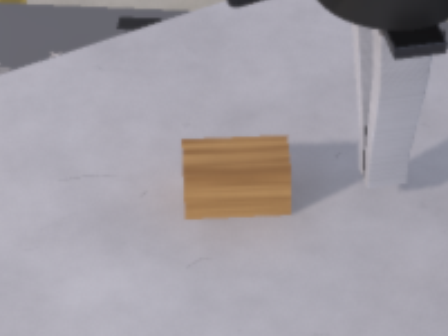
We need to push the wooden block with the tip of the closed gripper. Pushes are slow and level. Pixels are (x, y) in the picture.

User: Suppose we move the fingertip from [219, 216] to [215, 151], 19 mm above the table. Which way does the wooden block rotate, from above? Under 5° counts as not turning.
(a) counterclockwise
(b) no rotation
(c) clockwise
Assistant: c
